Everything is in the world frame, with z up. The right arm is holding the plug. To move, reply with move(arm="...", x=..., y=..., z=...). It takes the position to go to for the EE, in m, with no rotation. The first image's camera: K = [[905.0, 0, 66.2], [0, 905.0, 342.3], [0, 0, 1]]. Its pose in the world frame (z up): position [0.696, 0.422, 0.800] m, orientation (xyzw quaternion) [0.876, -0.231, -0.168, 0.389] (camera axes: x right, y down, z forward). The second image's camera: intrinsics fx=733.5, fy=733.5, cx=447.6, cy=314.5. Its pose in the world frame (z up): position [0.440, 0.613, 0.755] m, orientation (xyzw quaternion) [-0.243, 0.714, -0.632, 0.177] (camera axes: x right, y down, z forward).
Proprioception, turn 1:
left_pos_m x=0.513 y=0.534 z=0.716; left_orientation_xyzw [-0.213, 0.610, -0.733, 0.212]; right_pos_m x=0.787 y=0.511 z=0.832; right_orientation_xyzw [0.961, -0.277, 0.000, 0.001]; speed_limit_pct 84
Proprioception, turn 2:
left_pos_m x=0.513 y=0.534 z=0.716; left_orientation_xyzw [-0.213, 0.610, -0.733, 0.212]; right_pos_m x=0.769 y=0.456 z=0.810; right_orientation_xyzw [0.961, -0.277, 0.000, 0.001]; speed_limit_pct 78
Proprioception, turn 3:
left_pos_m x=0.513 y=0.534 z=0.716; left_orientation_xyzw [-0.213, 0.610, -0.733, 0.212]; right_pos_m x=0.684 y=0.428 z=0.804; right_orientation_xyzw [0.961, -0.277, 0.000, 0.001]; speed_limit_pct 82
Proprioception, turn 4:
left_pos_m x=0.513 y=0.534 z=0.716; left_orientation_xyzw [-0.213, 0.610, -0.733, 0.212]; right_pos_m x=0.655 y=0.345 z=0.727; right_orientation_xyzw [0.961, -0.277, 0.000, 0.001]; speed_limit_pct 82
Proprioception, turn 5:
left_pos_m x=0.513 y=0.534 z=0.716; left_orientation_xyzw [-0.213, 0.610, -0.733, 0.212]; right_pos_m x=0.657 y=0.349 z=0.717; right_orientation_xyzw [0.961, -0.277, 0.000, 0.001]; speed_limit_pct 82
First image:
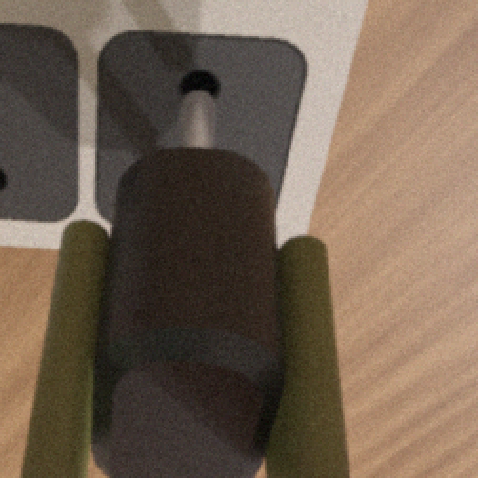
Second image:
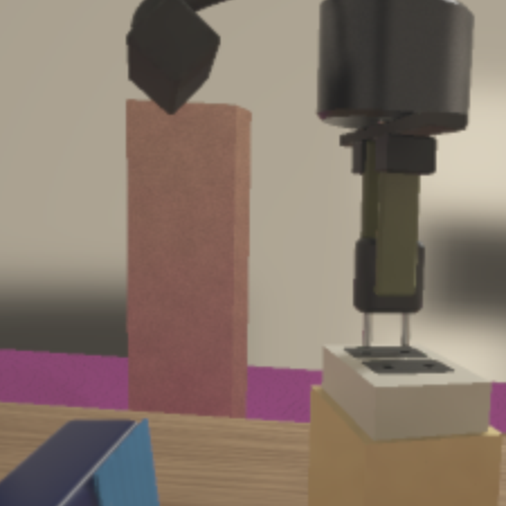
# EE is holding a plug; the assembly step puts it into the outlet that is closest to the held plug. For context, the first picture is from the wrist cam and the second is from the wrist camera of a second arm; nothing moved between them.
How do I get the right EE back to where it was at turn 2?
move(arm="right", x=0.769, y=0.456, z=0.810)
